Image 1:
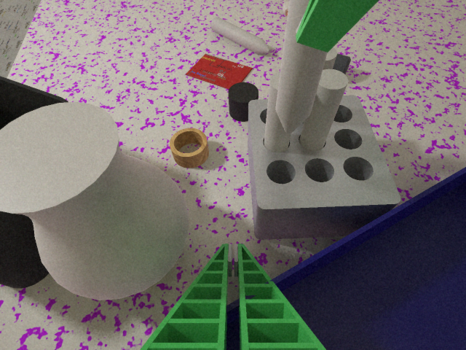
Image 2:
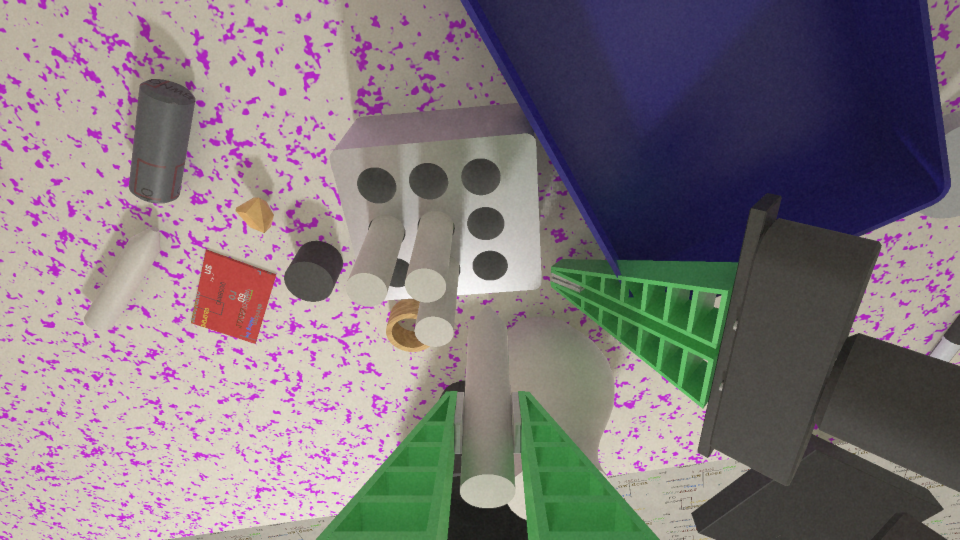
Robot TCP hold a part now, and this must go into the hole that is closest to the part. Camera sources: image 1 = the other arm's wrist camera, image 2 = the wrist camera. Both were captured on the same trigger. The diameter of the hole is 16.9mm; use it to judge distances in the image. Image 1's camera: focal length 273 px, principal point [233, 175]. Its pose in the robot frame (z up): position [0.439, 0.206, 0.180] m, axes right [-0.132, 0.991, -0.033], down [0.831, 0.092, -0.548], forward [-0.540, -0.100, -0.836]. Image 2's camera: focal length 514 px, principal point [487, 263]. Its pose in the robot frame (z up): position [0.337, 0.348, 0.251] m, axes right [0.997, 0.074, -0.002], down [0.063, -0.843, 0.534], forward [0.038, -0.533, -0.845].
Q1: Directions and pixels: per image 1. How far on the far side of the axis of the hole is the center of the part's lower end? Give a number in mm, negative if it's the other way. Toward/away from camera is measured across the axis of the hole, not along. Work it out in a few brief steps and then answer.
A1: Image 1: tip at [288, 130], hole at [281, 171]
Image 2: tip at [487, 309], hole at [490, 265]
Let g be the gap along the axis, d the offset away from image 1's camera, and s the offset to the right in image 1
s ≈ -0.2 mm
In image 1 it looks 20.2 mm out along the axis: 0.57 g + 0.82 d = 20.2
In image 2 it looks -1.0 mm across the axis (right is positive): -0.98 d + 0.2 s = -1.0
Solving: g = 34.0 mm, d = 1.0 mm
Final answer: 1.0
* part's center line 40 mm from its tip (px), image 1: [304, 54]
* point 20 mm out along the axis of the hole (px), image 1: [285, 150]
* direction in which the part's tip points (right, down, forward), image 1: [0.03, 0.55, 0.84]
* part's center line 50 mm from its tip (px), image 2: [487, 400]
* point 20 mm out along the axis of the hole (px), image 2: [490, 290]
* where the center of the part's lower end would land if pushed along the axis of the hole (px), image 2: [487, 265]
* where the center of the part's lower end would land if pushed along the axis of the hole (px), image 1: [280, 170]
